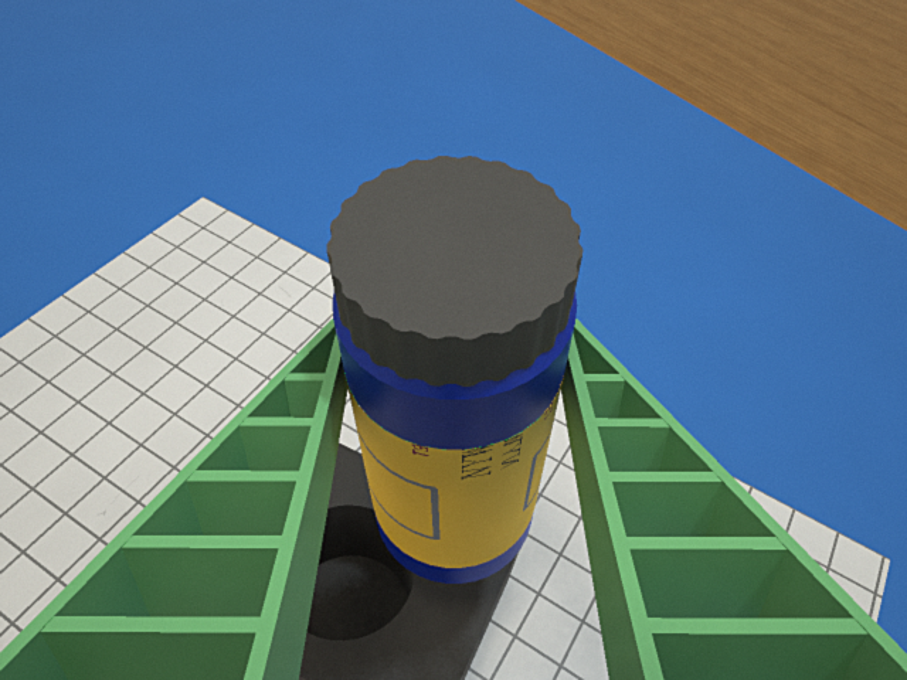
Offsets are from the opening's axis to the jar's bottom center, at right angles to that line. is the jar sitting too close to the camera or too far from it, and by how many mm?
too far from the camera, 1.1 mm
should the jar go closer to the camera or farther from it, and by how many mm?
closer to the camera, 1.1 mm
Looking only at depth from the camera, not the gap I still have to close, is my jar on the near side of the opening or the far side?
It's on the far side.
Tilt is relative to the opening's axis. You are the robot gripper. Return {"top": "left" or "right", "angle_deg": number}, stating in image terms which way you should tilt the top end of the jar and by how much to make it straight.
{"top": "right", "angle_deg": 5}
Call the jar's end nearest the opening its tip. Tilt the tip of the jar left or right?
Left
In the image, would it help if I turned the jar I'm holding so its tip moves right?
No
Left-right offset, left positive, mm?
-30.1 mm
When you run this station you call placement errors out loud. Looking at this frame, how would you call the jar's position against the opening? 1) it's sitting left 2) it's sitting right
2
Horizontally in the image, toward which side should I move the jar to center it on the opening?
The left.
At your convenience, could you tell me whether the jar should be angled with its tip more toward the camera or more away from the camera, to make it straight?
Toward
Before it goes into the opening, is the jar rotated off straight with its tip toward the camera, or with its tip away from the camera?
It's rotated with its tip away from the camera.
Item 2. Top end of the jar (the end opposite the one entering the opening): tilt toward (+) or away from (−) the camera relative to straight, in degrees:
3°
